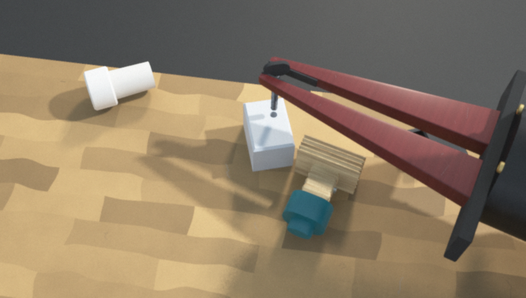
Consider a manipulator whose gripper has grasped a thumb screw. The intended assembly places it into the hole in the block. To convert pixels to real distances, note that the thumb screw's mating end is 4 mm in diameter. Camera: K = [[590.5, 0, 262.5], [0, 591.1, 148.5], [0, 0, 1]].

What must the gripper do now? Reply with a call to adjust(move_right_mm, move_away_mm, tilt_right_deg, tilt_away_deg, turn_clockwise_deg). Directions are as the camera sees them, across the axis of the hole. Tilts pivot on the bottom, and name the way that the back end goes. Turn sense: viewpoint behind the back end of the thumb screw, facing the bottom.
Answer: adjust(0.0, 0.0, 0, 0, 0)
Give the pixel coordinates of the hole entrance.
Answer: (273, 114)
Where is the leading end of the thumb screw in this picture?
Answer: (274, 108)
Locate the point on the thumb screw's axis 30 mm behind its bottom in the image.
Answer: (276, 73)
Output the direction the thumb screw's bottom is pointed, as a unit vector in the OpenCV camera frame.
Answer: [-0.02, 0.53, 0.85]
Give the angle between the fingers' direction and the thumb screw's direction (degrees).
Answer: 90.0°
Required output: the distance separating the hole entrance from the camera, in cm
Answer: 33.3 cm
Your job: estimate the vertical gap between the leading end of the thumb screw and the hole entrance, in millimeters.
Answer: 6.2 mm
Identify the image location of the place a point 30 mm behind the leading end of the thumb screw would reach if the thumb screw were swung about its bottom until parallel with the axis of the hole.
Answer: (276, 73)
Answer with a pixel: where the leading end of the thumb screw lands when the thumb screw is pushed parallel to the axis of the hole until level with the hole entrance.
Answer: (273, 114)
